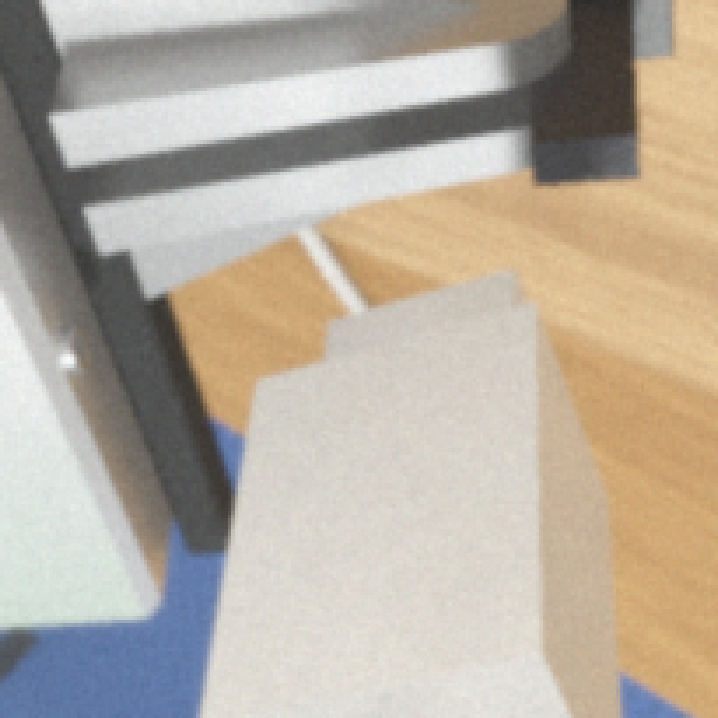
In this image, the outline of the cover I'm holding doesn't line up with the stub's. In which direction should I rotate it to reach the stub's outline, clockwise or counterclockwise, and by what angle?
Clockwise, 13°.

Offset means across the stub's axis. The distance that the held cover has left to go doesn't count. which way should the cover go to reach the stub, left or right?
right

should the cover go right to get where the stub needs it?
yes

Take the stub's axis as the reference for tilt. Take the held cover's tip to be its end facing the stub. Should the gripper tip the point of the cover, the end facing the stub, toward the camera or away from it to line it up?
Toward the camera
